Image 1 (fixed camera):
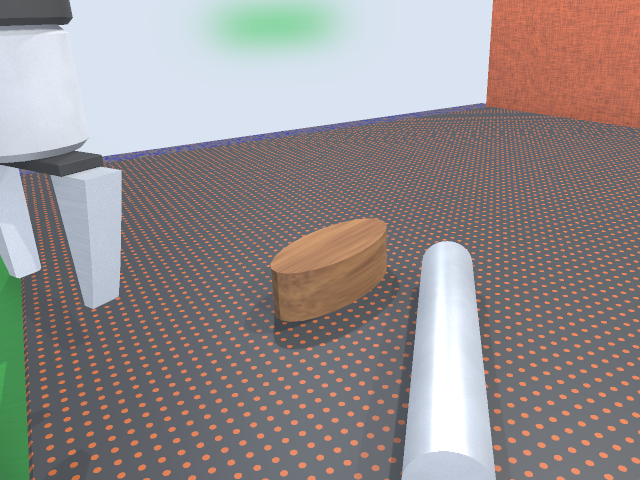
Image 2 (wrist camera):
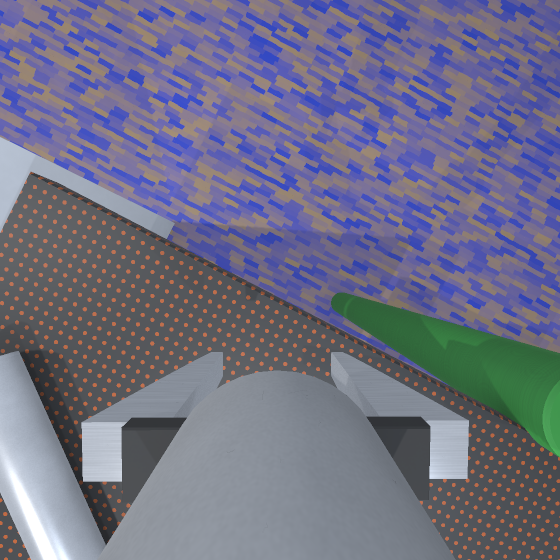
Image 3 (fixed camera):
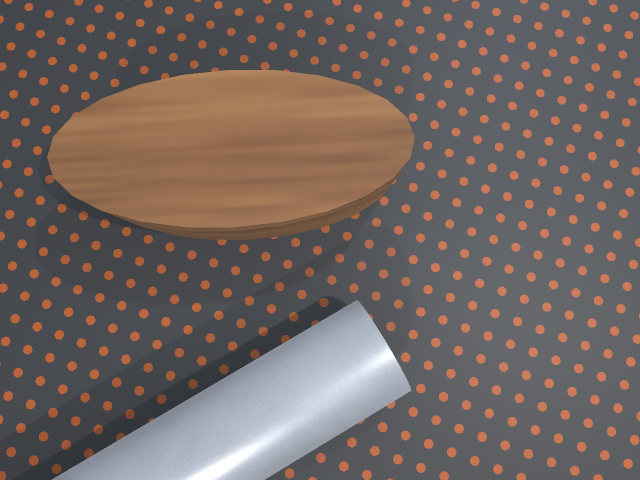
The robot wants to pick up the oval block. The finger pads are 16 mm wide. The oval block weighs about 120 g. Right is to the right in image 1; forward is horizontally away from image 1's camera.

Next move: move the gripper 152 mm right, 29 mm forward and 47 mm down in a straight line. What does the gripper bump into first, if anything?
The oval block
